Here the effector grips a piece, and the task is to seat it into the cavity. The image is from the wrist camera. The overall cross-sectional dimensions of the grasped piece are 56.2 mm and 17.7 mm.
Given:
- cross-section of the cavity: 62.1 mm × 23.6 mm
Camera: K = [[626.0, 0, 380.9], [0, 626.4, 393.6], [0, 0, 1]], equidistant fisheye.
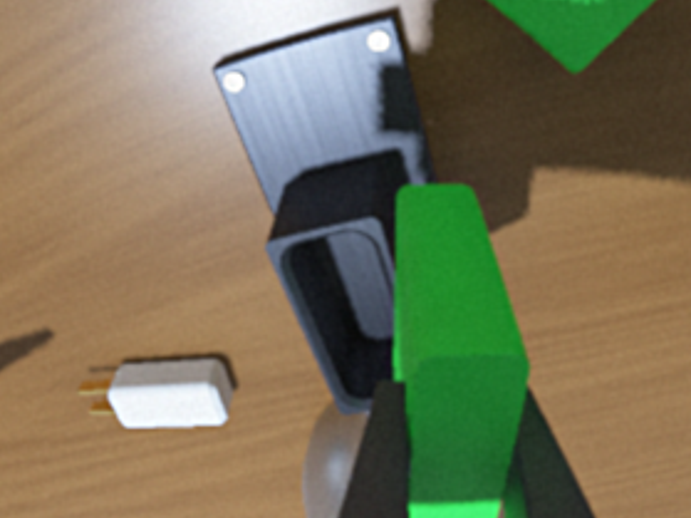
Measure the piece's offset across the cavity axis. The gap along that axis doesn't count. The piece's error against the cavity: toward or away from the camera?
Toward
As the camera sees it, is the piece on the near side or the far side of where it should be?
the near side
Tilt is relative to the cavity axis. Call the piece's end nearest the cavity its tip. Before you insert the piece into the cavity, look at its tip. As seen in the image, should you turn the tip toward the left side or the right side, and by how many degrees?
The right side, 3 degrees
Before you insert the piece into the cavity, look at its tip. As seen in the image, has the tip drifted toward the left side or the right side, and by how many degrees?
The left side, 3 degrees
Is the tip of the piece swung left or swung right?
It's swung left.
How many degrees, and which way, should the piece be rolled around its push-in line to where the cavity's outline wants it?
15° counterclockwise.
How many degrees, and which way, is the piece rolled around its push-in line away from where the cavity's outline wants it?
15° clockwise.
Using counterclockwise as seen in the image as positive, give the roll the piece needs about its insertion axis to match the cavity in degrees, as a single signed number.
15
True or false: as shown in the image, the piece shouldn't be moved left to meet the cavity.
False
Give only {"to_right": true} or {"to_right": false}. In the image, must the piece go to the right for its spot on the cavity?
{"to_right": false}
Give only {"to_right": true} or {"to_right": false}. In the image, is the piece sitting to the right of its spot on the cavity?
{"to_right": true}
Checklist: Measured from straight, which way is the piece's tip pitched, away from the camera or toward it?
The tip is pitched 2° away from the camera.
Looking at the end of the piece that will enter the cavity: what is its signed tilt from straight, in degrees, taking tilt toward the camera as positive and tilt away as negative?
-2°
